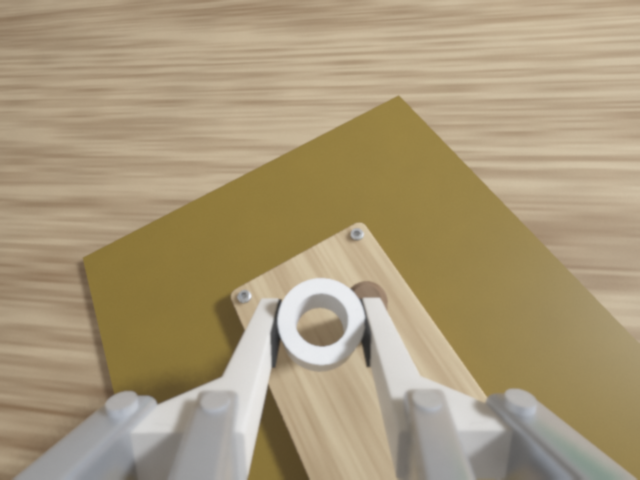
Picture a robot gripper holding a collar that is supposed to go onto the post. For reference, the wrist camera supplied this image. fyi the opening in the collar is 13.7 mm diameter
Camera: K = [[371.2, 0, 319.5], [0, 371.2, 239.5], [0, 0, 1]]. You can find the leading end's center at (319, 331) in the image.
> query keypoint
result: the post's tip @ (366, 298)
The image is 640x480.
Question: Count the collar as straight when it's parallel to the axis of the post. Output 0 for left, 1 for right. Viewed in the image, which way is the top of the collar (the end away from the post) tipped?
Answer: 1
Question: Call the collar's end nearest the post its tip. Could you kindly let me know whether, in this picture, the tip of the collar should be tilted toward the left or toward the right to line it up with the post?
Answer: The tip should be tilted toward the right.
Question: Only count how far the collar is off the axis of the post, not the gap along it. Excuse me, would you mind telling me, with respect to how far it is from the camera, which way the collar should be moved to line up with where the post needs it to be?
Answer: Farther from the camera
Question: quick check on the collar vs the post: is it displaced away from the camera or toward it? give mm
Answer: toward the camera, 5.8 mm
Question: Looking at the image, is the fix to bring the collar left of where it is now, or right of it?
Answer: The fix is to bring it right.
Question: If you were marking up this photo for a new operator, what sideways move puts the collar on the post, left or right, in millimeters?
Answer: Right, 15.6 mm
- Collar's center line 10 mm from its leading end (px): (321, 322)
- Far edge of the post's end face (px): (361, 285)
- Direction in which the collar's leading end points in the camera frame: [-0.03, 0.45, 0.89]
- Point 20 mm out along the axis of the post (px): (364, 274)
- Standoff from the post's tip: 1.9 mm
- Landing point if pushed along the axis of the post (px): (320, 333)
